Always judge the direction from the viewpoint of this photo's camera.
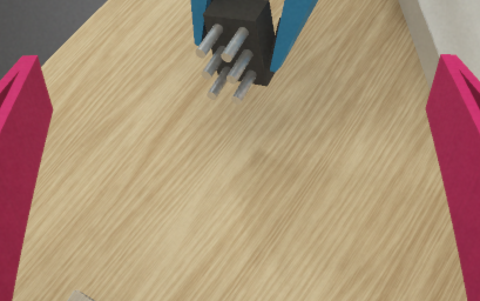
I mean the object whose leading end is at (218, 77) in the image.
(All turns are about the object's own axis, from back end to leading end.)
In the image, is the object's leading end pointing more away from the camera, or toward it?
Toward
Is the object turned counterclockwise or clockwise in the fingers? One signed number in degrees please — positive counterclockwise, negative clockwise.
14
